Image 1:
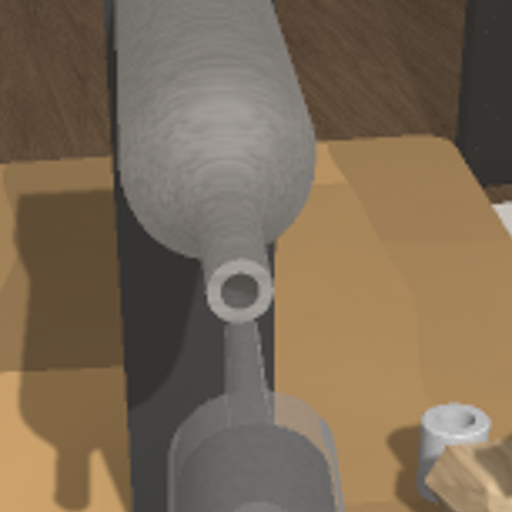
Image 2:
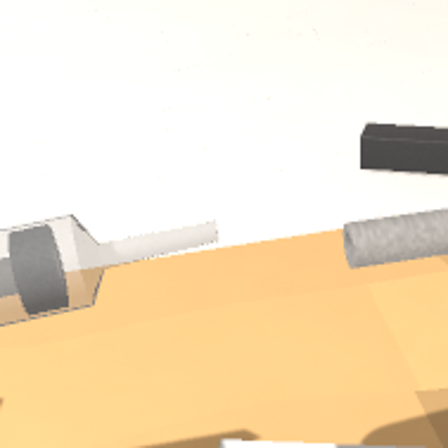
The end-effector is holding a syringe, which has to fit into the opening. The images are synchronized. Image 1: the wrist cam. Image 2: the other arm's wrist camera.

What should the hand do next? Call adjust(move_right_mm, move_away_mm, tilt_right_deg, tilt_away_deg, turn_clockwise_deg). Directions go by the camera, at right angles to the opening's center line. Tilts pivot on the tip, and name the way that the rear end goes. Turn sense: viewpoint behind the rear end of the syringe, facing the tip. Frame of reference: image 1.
adjust(0.5, 5.6, 3, -5, 0)
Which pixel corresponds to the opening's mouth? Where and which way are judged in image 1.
(240, 291)
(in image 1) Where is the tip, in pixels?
(241, 330)
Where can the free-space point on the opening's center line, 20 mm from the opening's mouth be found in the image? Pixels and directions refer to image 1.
(254, 373)
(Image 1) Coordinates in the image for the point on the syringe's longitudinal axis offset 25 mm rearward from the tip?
(253, 481)
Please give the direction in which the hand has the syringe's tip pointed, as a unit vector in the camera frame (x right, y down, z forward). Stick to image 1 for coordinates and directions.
[0.02, -0.67, 0.74]
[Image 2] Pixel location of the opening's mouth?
(348, 245)
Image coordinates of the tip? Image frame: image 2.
(217, 230)
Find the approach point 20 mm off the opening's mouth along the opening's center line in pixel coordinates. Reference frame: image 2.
(229, 263)
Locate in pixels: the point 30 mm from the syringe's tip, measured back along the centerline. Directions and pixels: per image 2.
(30, 271)
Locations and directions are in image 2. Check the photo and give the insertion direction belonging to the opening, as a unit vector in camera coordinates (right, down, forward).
[0.97, -0.15, 0.16]
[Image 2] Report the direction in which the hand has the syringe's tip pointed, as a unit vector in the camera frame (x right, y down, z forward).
[0.97, -0.22, 0.08]
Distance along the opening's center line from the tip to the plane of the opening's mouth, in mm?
21.3 mm
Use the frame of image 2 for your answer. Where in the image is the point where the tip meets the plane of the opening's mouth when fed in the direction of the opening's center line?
(346, 212)
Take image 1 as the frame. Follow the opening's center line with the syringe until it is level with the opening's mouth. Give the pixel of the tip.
(227, 246)
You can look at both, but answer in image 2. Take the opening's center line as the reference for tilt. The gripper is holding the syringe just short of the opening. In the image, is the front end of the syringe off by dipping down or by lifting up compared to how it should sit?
up
